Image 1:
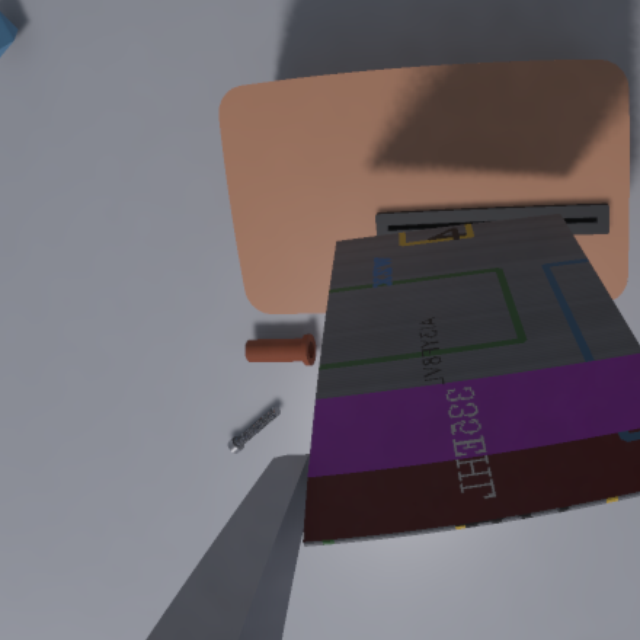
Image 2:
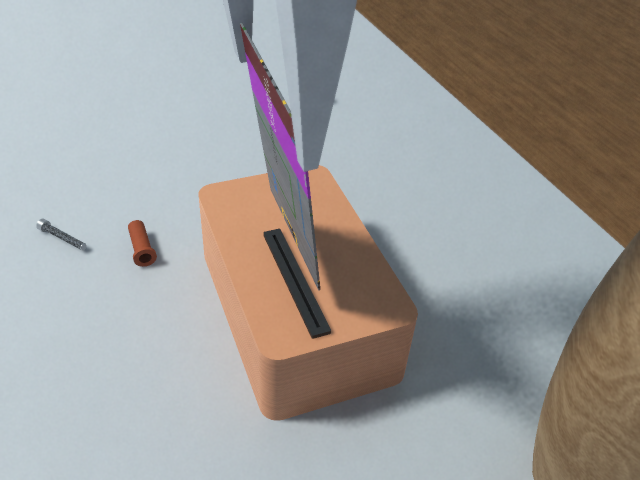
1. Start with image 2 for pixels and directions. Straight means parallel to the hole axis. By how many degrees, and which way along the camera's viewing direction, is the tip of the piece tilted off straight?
13° away from the camera
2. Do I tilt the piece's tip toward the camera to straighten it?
Yes.
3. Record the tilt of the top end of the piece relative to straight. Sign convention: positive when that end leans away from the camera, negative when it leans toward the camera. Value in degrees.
-13°
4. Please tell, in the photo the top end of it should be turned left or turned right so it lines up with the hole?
right
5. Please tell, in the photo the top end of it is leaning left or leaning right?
left
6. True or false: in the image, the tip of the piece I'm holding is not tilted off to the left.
True
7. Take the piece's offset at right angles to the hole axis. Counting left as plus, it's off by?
0.8 mm
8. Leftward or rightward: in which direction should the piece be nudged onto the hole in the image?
Rightward
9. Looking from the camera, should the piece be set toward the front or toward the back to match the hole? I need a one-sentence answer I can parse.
It should be set toward the front.
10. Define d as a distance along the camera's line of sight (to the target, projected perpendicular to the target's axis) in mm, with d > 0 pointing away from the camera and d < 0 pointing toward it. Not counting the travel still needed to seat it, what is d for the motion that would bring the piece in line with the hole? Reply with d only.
-10.0
